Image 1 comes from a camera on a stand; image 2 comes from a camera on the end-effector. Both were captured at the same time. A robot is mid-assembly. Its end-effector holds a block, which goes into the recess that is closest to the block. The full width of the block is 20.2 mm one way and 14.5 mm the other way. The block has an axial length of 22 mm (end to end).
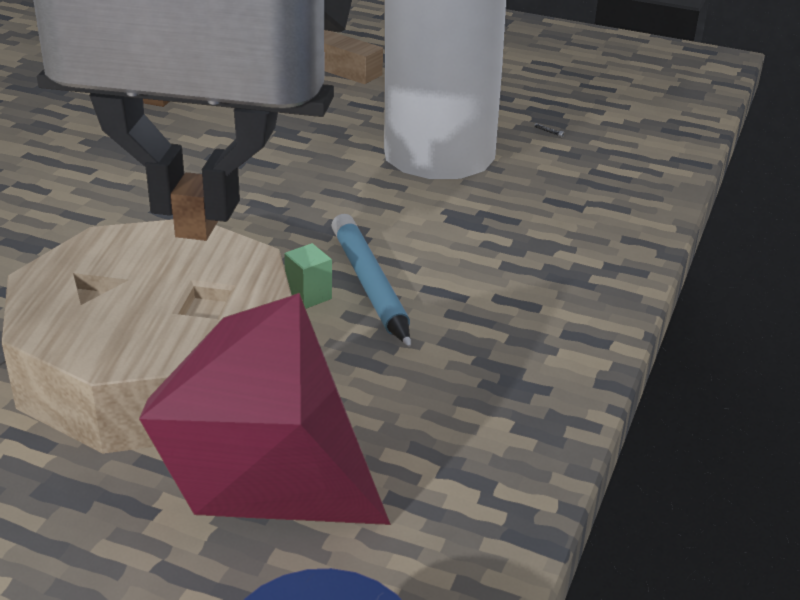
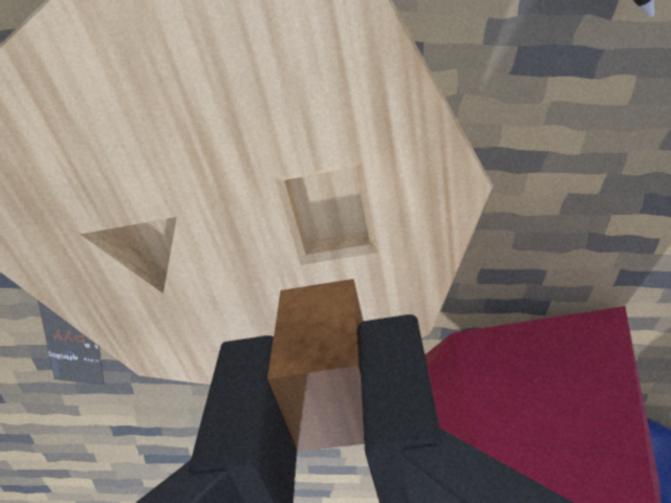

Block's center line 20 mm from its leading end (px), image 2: (326, 402)
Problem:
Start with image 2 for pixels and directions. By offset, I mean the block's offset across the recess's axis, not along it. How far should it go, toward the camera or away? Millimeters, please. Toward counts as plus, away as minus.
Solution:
+0.9 mm
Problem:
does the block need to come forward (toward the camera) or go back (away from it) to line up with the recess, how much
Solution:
forward, 0.9 mm
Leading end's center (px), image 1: (197, 227)
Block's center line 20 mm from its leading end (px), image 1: (194, 188)
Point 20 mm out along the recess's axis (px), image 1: (201, 263)
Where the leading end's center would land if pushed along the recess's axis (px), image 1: (204, 300)
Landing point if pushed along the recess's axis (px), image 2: (329, 220)
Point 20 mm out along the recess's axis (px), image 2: (328, 261)
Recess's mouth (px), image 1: (204, 299)
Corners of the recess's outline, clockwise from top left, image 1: (193, 282), (231, 287), (216, 316), (176, 311)
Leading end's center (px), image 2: (327, 322)
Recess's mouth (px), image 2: (329, 217)
